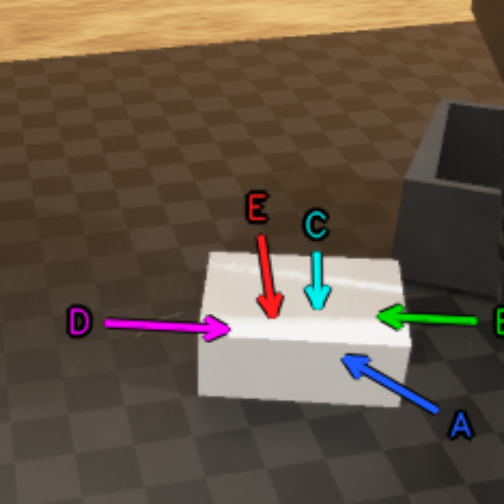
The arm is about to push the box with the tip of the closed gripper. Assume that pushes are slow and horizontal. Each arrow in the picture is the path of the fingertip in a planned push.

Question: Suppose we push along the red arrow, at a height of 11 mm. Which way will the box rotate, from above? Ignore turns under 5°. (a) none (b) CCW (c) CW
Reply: b
